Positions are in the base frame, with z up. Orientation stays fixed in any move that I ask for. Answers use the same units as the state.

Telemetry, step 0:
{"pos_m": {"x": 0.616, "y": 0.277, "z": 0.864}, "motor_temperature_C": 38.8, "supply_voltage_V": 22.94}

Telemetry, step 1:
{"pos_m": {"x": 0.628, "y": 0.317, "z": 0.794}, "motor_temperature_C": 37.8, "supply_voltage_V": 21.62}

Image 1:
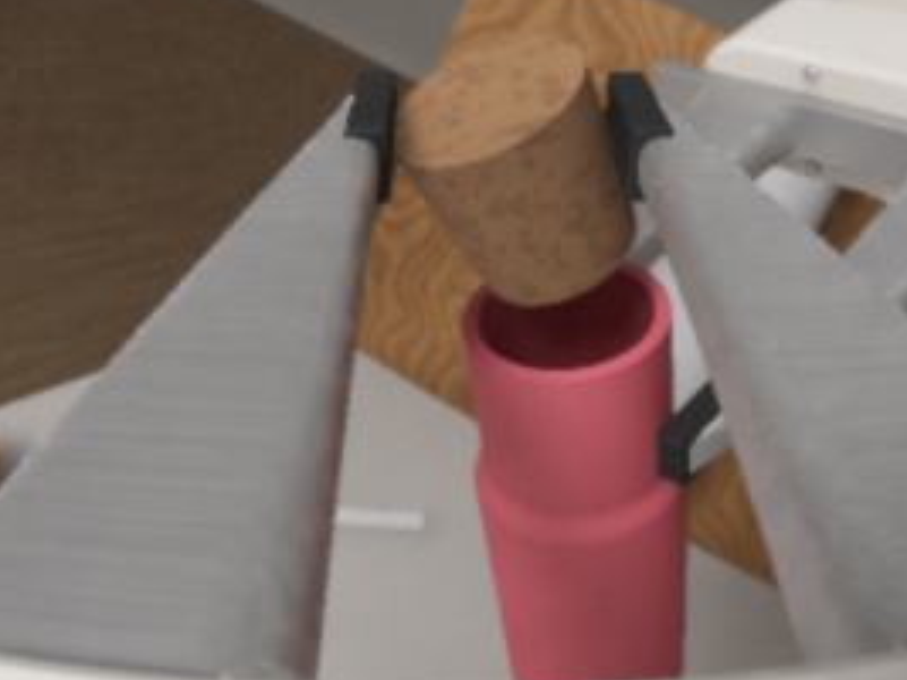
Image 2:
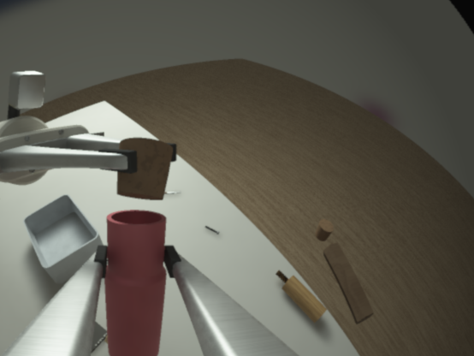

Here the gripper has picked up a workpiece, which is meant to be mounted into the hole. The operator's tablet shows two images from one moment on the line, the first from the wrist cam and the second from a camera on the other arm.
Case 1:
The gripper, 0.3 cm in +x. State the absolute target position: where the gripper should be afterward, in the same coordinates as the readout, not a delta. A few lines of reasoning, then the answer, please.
Now at {"x": 0.628, "y": 0.317, "z": 0.794}
Move by {"x": 0.003, "y": 0.000, "z": 0.000}
x: 0.628 + 0.003 = 0.631
y: 0.317 + 0.000 = 0.317
z: 0.794 + 0.000 = 0.794
Final answer: {"x": 0.631, "y": 0.317, "z": 0.794}
